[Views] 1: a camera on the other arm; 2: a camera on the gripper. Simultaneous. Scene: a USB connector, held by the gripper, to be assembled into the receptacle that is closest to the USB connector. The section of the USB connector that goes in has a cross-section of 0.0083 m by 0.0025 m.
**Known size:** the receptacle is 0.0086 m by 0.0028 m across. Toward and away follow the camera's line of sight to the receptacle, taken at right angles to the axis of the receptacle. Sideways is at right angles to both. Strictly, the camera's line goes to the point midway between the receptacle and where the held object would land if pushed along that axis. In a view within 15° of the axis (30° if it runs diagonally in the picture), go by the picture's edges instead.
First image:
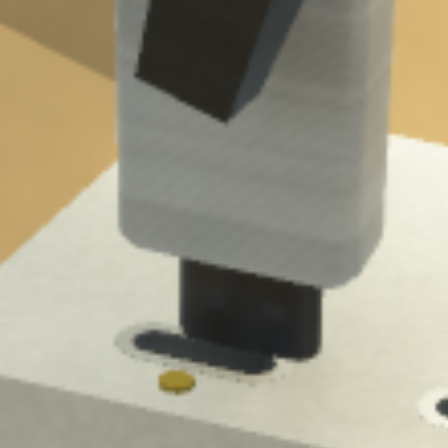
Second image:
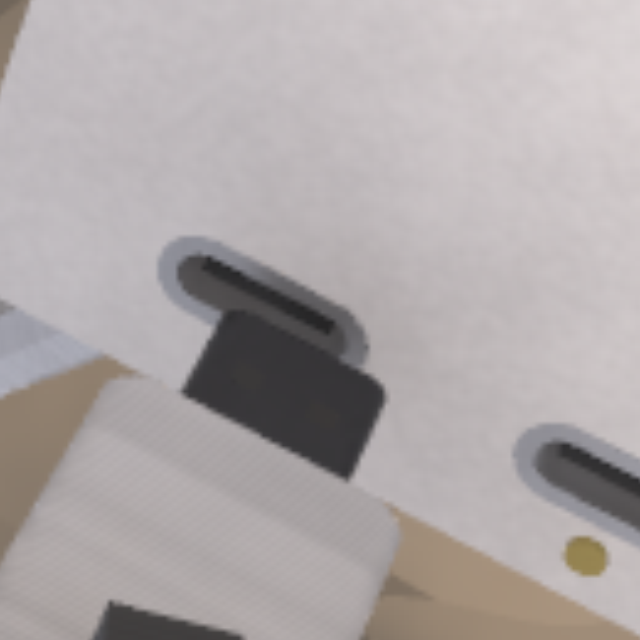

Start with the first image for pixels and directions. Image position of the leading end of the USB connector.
(250, 340)
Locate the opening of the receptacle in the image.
(204, 353)
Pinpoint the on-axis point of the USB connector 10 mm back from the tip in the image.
(252, 193)
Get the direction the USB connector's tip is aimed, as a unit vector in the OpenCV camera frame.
[-0.10, 0.85, 0.53]
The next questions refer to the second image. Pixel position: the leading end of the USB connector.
(304, 356)
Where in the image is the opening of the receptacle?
(261, 308)
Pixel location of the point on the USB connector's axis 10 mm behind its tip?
(216, 532)
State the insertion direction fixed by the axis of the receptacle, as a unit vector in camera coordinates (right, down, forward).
[0.30, -0.42, 0.85]
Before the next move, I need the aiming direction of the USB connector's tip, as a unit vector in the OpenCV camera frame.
[0.35, -0.54, 0.77]
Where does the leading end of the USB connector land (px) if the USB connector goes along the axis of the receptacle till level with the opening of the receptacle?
(314, 335)
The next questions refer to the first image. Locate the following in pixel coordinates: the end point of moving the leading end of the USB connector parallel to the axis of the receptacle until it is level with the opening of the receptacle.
(248, 363)
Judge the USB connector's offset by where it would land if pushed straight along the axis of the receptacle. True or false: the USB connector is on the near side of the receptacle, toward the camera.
True
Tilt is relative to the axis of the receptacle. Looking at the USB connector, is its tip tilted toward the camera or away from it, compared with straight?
away
